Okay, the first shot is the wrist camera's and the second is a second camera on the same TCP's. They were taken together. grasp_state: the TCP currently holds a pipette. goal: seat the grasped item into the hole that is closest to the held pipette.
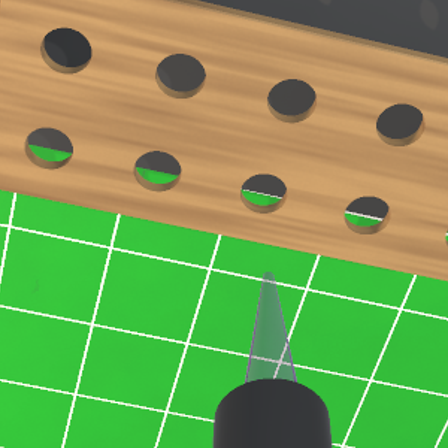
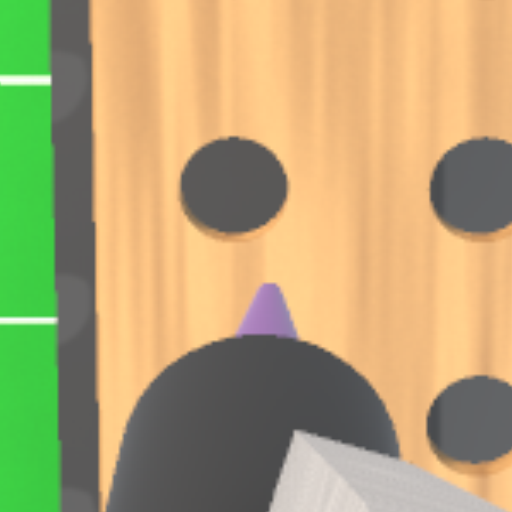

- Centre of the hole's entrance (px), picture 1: [263, 193]
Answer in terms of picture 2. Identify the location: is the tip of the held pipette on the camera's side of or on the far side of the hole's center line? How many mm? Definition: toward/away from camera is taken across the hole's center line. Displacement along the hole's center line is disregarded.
0.9 mm to the camera's side
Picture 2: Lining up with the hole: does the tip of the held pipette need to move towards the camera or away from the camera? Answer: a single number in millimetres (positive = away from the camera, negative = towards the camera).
0.9
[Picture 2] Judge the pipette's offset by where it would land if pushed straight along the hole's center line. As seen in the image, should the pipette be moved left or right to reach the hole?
Left
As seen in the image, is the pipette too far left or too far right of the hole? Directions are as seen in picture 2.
Too far right
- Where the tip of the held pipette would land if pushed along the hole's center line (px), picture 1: [266, 178]
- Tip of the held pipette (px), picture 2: [269, 294]
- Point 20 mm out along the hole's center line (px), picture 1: [264, 244]
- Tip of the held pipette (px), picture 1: [268, 275]
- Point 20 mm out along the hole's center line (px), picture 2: [226, 245]
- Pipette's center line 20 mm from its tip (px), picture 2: [265, 376]
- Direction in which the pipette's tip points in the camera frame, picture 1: [0.00, -0.42, 0.91]
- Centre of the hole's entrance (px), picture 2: [233, 190]
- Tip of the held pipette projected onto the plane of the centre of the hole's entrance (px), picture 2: [275, 185]
